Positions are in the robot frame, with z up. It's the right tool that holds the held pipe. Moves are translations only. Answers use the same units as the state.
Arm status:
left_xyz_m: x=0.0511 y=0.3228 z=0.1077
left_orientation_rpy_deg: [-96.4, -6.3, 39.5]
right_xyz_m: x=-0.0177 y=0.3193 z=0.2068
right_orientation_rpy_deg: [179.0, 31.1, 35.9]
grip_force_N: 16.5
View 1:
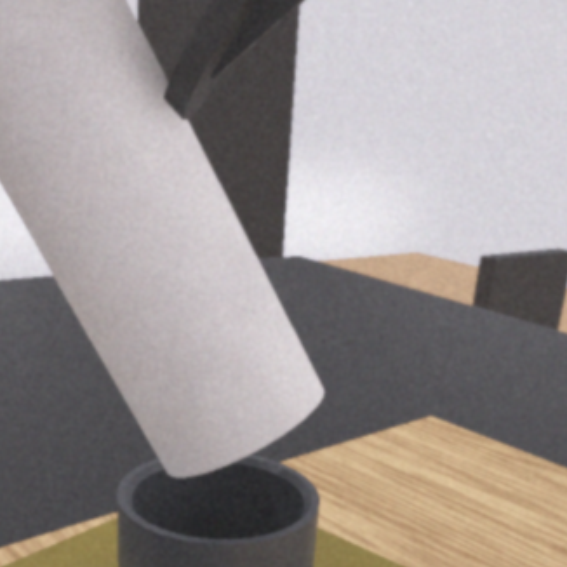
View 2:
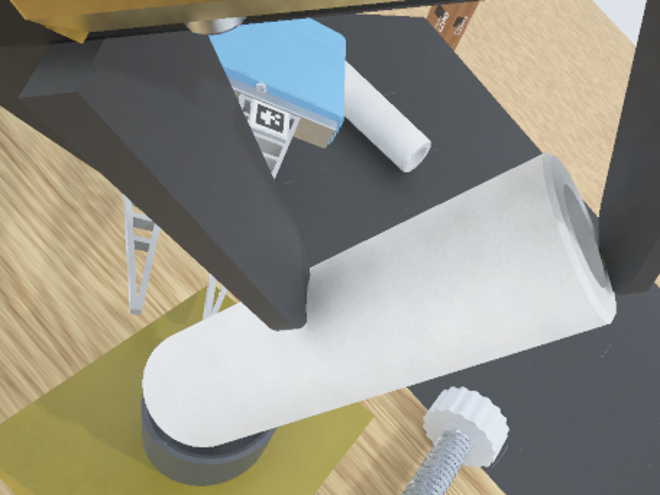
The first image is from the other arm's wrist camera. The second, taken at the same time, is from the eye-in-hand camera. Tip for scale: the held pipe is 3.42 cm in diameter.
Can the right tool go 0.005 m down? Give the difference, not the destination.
x=0.0000 y=0.0000 z=-0.0050
